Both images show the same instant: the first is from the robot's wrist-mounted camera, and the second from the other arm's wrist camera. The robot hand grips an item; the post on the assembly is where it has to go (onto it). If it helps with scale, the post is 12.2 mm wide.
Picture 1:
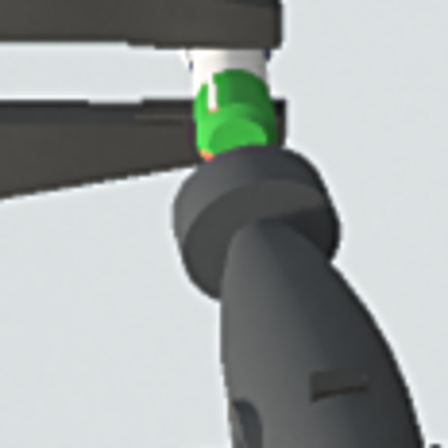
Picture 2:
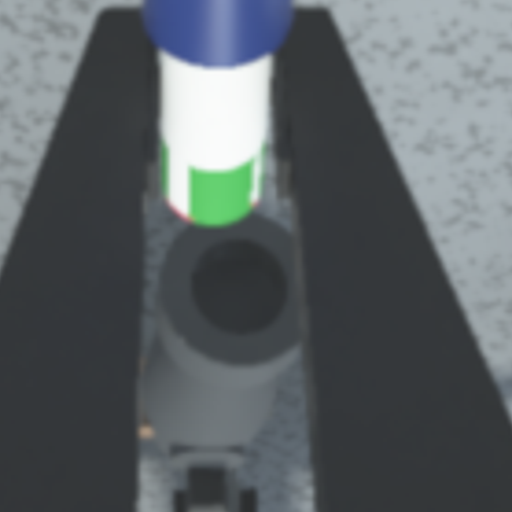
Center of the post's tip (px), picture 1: (238, 144)
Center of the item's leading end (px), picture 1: (249, 207)
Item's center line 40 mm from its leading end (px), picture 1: (323, 412)
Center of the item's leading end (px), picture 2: (239, 285)
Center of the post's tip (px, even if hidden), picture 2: (212, 188)
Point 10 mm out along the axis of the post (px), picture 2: (210, 232)
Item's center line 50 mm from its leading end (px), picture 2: (202, 402)
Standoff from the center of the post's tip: 24 mm
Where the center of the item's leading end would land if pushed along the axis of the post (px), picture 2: (245, 185)
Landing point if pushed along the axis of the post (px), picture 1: (239, 120)

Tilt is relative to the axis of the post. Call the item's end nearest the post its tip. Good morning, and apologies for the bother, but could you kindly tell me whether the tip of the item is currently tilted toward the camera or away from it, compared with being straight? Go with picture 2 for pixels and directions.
Toward

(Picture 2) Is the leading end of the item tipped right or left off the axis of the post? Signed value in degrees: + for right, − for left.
6

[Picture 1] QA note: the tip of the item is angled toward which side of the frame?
Left

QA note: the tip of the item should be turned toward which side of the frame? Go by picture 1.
Right
